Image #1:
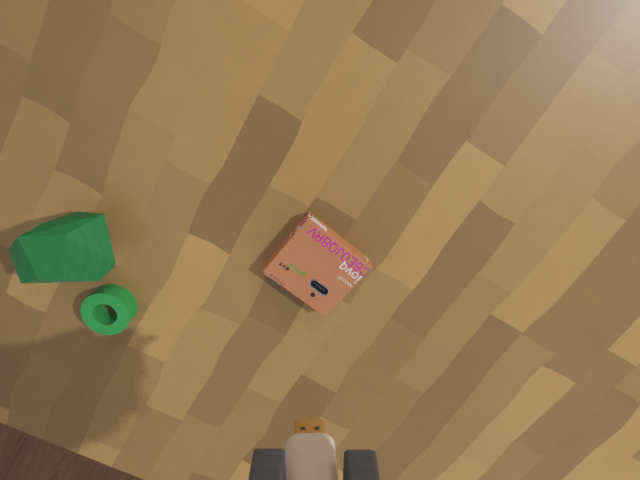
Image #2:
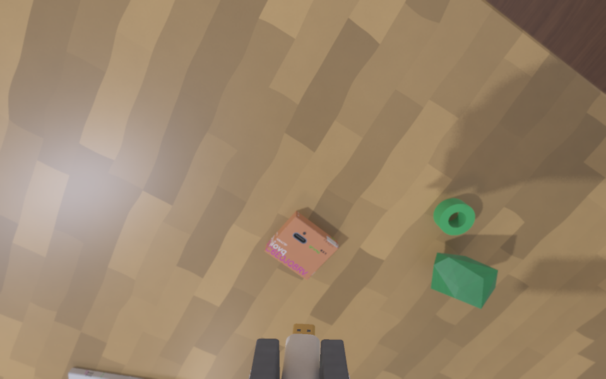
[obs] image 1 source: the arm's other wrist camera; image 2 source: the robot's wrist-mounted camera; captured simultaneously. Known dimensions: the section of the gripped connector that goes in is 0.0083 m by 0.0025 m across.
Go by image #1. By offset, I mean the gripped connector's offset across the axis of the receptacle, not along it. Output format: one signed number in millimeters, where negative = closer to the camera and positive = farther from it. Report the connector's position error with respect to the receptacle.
3.4
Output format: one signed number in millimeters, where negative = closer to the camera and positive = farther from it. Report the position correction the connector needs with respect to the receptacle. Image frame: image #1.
-3.4
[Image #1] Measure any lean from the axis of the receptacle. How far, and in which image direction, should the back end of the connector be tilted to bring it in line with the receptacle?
3° to the left
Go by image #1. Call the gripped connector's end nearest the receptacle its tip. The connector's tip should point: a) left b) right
b
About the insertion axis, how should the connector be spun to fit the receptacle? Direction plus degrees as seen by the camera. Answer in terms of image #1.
CW 39°
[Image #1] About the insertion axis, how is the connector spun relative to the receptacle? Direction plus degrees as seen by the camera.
CCW 39°
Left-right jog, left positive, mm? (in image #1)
-2.5 mm
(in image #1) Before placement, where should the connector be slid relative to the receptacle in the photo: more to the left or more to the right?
It should be slid more to the right.
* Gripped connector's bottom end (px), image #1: (309, 422)
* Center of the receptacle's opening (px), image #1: (319, 287)
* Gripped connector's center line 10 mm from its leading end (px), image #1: (310, 453)
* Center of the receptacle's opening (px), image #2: (299, 238)
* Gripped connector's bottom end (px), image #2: (304, 325)
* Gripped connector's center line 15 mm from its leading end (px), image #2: (301, 361)
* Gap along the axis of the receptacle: 71.7 mm
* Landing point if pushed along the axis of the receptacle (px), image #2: (303, 233)
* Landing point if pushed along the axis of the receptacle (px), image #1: (313, 294)
